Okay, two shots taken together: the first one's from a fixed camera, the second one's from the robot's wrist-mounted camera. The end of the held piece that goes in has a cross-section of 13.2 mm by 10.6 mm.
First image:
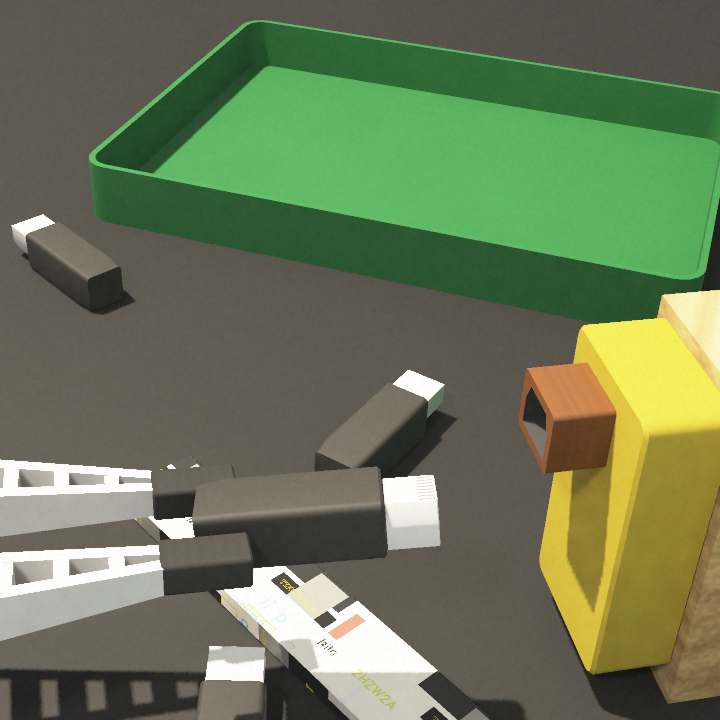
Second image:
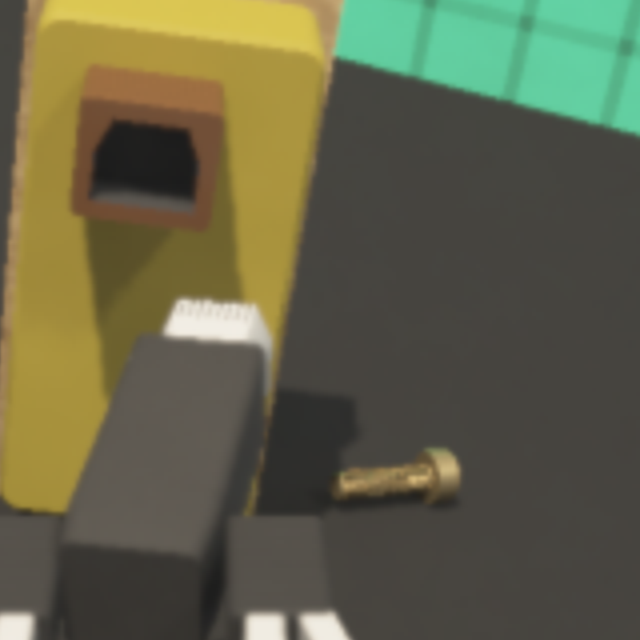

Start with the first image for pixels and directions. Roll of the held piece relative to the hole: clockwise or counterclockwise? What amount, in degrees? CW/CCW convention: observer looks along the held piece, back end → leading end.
counterclockwise, 8°
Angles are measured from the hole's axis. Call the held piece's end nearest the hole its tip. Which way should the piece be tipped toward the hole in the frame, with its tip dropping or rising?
rising
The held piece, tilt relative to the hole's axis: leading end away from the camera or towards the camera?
towards
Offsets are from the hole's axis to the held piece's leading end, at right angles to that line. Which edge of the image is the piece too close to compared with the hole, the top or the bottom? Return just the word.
bottom
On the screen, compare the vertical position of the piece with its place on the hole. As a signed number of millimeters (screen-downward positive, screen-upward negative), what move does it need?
-16.3 mm
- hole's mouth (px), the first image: x=535, y=420
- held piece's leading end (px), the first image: x=436, y=507
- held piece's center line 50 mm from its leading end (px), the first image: x=205, y=525
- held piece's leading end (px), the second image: x=217, y=340
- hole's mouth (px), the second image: x=145, y=165
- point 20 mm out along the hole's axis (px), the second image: x=140, y=223
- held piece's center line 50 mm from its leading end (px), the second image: x=133, y=593
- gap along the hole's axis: 24.5 mm
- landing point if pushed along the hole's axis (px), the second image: x=217, y=261
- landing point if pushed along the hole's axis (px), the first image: x=544, y=494
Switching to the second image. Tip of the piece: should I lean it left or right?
Left.
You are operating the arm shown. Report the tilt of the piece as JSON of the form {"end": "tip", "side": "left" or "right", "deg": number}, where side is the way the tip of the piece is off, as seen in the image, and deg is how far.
{"end": "tip", "side": "right", "deg": 10}
